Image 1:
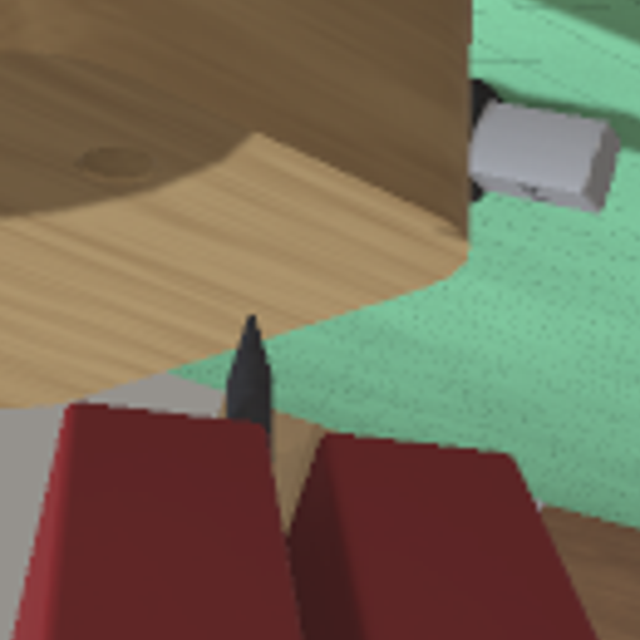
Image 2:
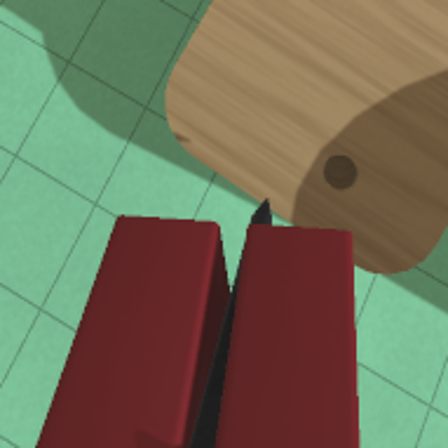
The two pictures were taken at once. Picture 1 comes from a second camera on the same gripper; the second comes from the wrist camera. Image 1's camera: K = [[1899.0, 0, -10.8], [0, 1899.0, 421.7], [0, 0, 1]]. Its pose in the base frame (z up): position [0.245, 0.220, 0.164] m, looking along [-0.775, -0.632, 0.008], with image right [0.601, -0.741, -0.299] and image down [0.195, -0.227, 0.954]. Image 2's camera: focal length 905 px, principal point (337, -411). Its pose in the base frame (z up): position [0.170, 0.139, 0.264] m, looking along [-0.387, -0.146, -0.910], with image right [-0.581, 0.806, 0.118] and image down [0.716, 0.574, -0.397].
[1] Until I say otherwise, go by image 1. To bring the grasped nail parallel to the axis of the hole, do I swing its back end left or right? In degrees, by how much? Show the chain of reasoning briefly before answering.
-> Tip at (251, 315)
10 mm back along its center line: (248, 517)
If it were straight, that would be at (242, 521)
The difference has a component of 4.8 px right
At about 22.33 px/mm, that's 4.8 / 22.33 = 0.2 mm
Its back end leans asin(0.2 / 10) = 1° that way, so its tip points left
So: Left, 1°
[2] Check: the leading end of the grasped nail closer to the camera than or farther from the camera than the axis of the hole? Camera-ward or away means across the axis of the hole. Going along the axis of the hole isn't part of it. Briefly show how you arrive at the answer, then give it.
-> Image 1: tip at (251, 315), hole at (118, 166)
Image 2: tip at (267, 199), hole at (340, 173)
Let g be the gap along the axis, d the offset away from image 1's camera, and s the offset to the right in image 1
s ≈ 6.7 mm
In image 1 it looks 6.6 mm out along the axis: 0.9 g + 0.43 d - 0.02 s = 6.6
In image 2 it looks 3.3 mm out along the axis: 0.47 g - 0.83 d + 0.28 s = 3.3
Solving: g = 6.5 mm, d = 2.0 mm
So: Farther
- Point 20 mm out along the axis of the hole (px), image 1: (90, 578)
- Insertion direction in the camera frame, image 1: [0.08, -0.95, 0.30]
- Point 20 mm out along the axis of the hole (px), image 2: (322, 304)
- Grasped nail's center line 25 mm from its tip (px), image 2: (211, 422)
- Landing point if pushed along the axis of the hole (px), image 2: (276, 164)
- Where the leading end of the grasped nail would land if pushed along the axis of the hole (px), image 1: (257, 189)
